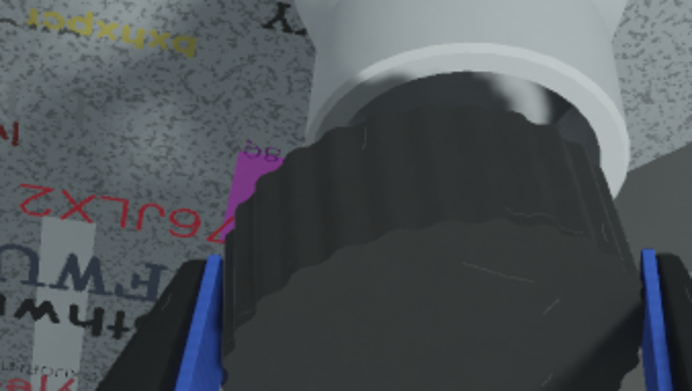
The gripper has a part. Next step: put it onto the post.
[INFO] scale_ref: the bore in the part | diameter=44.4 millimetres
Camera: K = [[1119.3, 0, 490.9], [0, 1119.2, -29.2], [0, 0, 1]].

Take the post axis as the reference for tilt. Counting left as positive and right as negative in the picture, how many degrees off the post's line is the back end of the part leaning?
-8°
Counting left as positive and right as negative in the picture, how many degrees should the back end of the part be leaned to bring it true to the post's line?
8°
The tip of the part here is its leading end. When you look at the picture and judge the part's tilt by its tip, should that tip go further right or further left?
The tip should go further right.
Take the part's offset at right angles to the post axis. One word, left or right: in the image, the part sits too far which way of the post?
left
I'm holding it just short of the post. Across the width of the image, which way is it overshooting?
To the left.
